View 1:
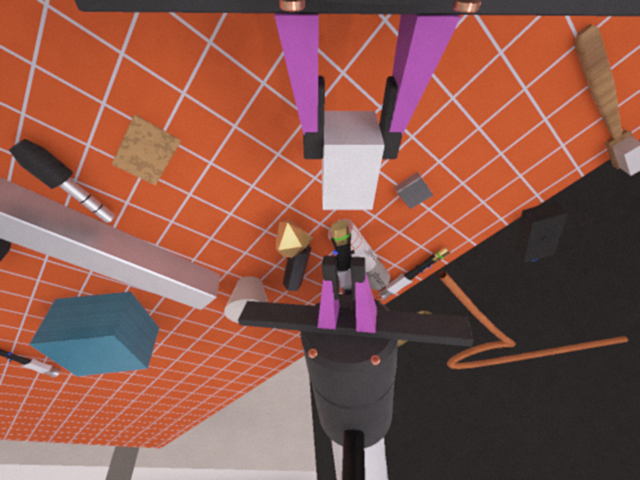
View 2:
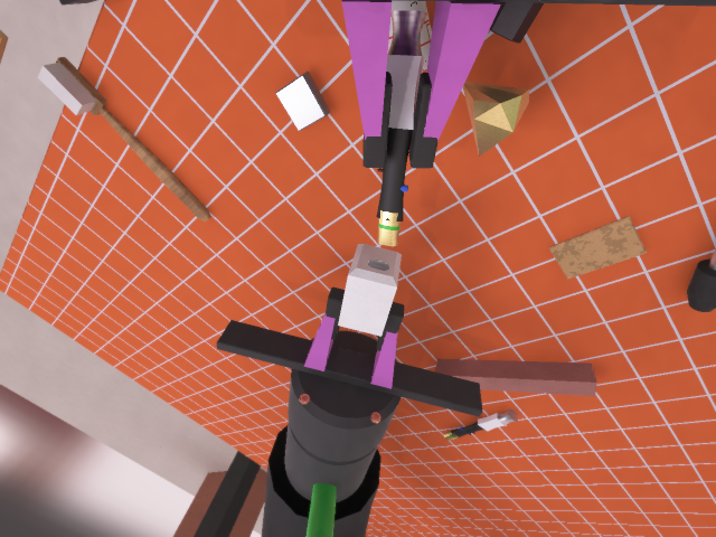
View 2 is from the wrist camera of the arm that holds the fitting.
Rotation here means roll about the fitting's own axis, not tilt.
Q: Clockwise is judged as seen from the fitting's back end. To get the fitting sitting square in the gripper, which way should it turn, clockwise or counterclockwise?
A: counterclockwise
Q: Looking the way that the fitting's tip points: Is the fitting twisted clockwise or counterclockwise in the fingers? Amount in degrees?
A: 23° clockwise
